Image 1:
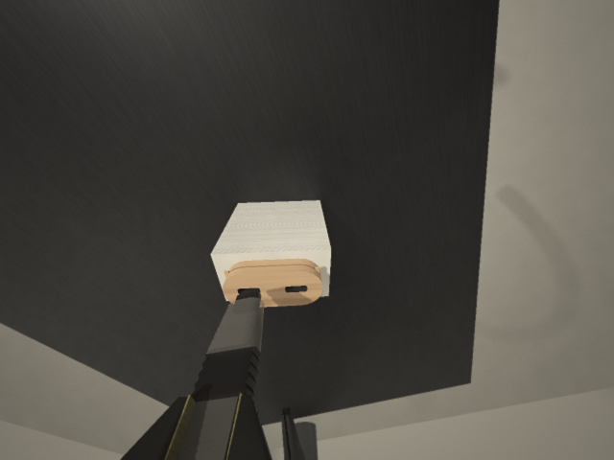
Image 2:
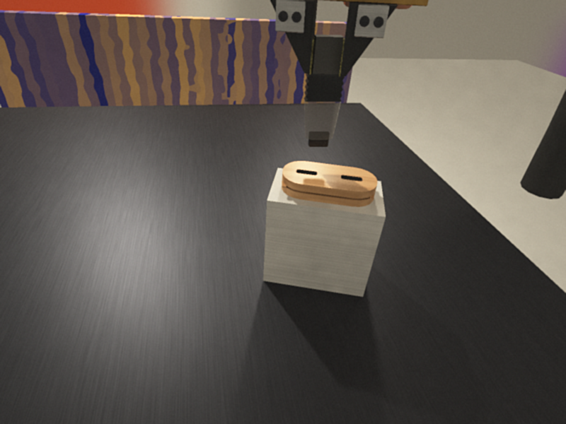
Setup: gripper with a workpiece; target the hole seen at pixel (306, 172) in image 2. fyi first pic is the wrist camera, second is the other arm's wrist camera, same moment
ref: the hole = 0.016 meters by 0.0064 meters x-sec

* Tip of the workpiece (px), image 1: (249,295)
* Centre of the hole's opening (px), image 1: (249,291)
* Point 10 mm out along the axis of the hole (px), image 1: (246,302)
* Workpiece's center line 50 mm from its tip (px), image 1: (223,391)
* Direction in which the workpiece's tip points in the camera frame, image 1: [-0.02, -0.54, 0.84]
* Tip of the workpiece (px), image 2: (317,145)
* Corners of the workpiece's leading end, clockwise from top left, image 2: (308,144), (326,144), (327,146), (309,147)
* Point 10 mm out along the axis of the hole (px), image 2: (308,160)
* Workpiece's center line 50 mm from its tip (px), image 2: (324,78)
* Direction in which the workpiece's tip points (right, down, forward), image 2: [-0.03, 0.82, 0.57]
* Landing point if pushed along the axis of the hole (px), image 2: (315,164)
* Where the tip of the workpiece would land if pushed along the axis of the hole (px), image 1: (253,276)

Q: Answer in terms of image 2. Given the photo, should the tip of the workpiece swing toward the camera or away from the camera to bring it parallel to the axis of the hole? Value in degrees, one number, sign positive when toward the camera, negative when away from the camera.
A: 0

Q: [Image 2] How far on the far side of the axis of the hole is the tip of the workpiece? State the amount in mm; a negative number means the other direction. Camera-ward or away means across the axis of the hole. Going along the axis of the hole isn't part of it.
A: 14.2

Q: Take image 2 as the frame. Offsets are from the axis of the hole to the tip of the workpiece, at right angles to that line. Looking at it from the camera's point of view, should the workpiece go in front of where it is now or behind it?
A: front

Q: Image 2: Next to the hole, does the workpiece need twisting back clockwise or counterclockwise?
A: clockwise

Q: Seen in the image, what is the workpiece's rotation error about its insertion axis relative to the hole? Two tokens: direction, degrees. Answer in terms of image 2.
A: anticlockwise 14

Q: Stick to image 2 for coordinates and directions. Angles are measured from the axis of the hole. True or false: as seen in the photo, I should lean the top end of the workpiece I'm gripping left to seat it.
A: False

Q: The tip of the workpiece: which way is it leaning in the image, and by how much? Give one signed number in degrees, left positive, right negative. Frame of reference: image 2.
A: -2°

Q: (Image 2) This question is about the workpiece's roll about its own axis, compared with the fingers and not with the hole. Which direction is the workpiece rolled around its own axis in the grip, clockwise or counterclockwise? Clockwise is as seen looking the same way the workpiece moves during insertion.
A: Counterclockwise

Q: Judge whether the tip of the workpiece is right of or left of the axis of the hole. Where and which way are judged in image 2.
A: Right
